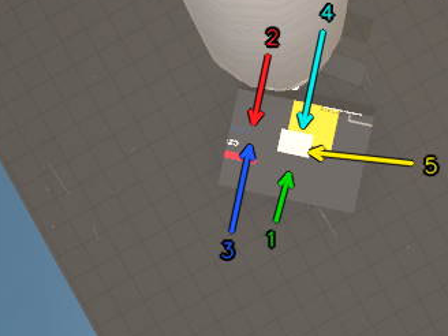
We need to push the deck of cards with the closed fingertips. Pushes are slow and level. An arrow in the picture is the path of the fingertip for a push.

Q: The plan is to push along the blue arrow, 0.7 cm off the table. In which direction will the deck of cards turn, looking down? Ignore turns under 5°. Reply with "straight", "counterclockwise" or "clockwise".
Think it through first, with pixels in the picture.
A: The push goes from [231, 231] to [249, 146].
In the picture, it goes mostly up.
The center of mass is at [295, 149].
The push's line passes left of the center of mass.
Pushing up, left of the center of mass, turns it clockwise.
Answer: clockwise
